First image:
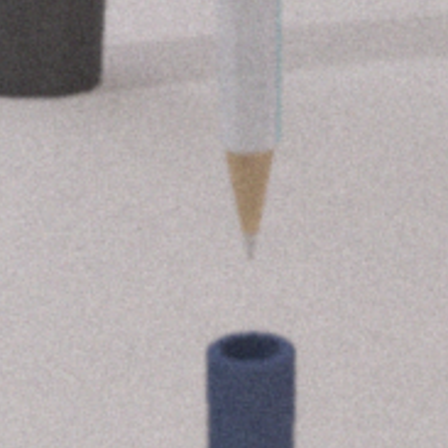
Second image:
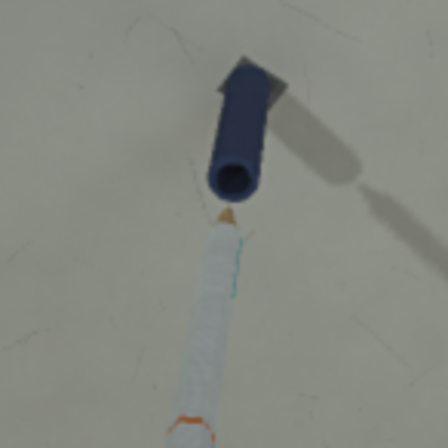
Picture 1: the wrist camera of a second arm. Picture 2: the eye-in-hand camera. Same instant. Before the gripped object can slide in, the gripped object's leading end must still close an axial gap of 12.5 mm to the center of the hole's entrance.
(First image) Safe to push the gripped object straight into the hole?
Yes. It's lined up and straight, so guide it straight in.
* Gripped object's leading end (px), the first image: (250, 259)
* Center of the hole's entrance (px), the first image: (250, 348)
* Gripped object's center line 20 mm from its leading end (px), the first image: (249, 105)
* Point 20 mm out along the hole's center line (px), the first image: (249, 202)
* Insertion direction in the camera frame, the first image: [0.08, 0.86, 0.50]
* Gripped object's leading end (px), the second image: (229, 204)
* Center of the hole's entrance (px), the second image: (233, 179)
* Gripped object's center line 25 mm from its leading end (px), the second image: (219, 260)
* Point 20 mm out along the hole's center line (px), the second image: (226, 219)
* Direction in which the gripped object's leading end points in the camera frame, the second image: [0.00, -0.40, 0.92]
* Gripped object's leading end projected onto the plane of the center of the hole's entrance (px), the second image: (233, 179)
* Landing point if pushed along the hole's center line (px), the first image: (251, 348)
